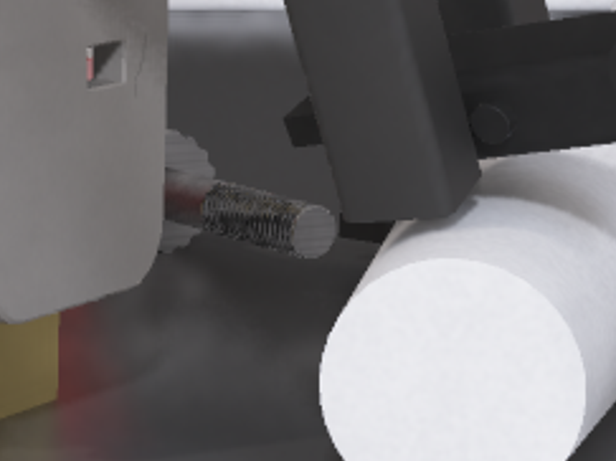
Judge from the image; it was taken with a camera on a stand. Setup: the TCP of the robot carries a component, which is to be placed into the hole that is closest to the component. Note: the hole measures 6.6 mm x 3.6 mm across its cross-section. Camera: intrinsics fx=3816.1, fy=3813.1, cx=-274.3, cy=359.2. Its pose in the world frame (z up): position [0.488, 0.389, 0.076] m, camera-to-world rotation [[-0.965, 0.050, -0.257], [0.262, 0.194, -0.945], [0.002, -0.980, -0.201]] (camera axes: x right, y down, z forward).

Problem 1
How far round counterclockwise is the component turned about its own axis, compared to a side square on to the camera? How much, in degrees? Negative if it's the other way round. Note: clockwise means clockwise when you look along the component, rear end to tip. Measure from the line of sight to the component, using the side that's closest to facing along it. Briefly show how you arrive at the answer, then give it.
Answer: Across its tip, its midline runs from [298, 103] to [308, 133]
Square to the camera, that would run from [301, 101] to [305, 134]
So it's rolled about 22° counterclockwise
So: 22
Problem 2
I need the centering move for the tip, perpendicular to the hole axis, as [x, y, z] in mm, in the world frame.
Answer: [-3.1, -2.6, 2.6]
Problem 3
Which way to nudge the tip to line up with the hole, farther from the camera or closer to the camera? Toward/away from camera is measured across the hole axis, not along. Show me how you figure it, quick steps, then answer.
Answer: Tip at [303, 118], hole at [107, 65]
Gap along the axis ≈ 21.0 mm
Pushed straight in, it lands at [84, 99]
Its miss has a component of 19.8 px closer to the camera
Scale that way ≈ 5.44 px/mm
Offset = 19.8 / 5.44 = 3.6 mm
So: Farther
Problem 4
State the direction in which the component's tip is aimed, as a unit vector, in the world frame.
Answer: [0.53, -0.82, -0.21]
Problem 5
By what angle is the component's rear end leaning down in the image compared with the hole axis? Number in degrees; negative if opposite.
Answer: -11
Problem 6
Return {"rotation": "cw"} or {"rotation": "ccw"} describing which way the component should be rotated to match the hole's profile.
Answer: {"rotation": "cw"}
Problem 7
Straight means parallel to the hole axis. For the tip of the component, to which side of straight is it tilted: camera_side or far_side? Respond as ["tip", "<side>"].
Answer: ["tip", "far_side"]
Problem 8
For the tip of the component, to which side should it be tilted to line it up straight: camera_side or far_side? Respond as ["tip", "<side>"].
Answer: ["tip", "camera_side"]
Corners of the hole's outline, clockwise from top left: [89, 48], [125, 41], [124, 81], [88, 89]
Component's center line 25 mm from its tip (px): [564, 83]
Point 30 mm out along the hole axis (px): [423, 91]
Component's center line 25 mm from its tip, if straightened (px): [585, 143]
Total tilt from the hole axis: 14 degrees
